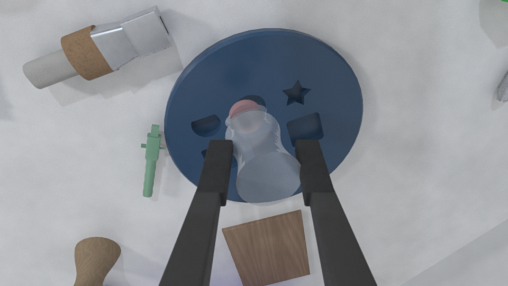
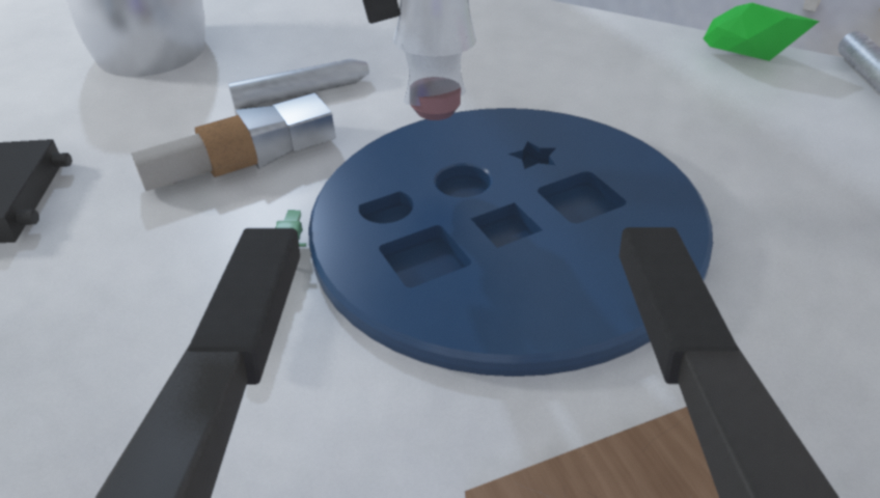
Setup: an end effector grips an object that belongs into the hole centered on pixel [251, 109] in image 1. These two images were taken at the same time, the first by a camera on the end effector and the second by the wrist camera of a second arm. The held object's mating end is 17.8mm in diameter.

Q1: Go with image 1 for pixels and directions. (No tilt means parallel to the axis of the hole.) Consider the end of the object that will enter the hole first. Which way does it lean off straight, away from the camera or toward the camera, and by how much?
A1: Away from the camera, 2.3°
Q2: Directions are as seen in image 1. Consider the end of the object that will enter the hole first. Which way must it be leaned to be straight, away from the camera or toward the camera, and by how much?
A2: Toward the camera, 2.3°
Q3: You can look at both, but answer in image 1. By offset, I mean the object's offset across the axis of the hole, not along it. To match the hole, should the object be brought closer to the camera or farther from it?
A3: Farther
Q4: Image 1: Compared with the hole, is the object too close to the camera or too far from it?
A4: Too close
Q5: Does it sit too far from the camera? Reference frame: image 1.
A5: No.
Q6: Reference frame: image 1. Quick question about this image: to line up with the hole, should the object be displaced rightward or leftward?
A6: It should be displaced rightward.
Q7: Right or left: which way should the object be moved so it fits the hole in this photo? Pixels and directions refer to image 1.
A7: right
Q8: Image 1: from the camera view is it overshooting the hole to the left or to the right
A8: to the left
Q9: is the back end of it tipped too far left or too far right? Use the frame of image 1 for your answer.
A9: right
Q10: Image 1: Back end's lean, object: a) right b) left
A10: a
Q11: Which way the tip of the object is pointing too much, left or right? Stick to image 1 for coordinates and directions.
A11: It points too much to the left.
